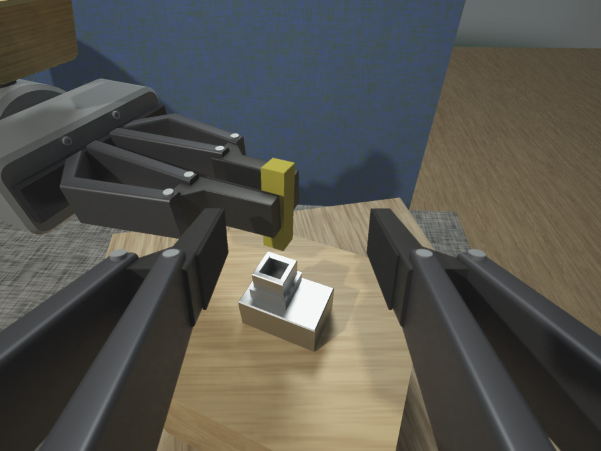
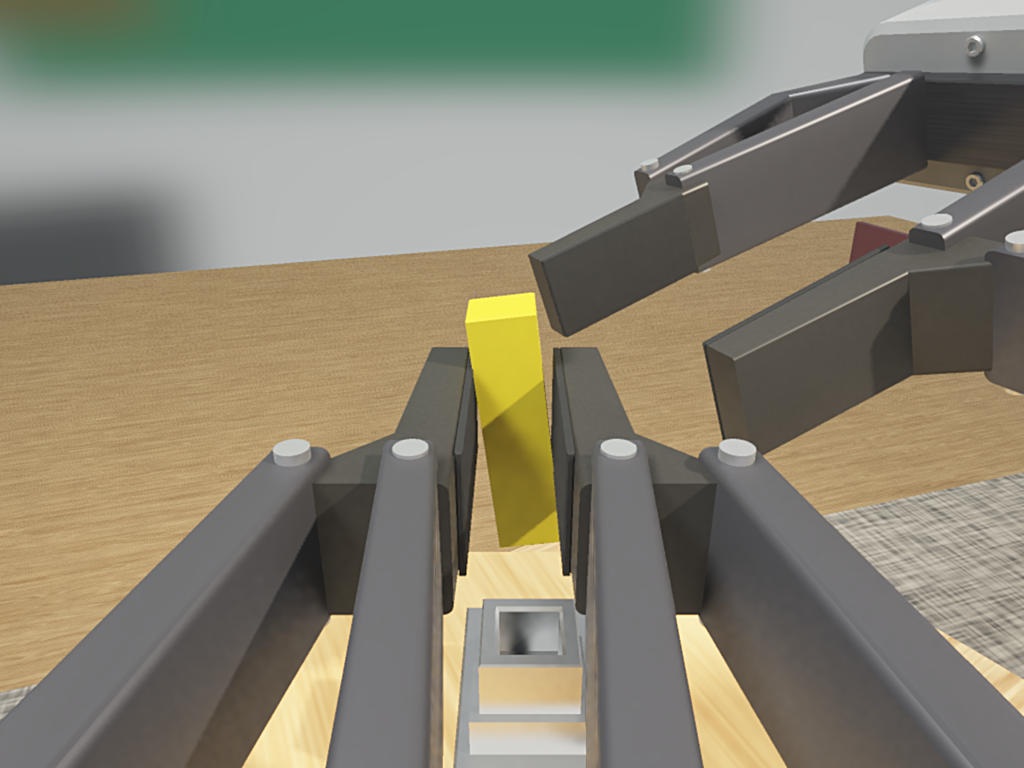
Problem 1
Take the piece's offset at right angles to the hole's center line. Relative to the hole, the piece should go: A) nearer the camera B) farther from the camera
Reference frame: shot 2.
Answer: A

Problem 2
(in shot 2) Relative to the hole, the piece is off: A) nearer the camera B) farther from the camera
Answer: B

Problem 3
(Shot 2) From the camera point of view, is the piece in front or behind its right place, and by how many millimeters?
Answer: Behind, 3.6 mm

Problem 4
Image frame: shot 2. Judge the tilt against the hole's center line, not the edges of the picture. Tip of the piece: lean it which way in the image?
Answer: Left
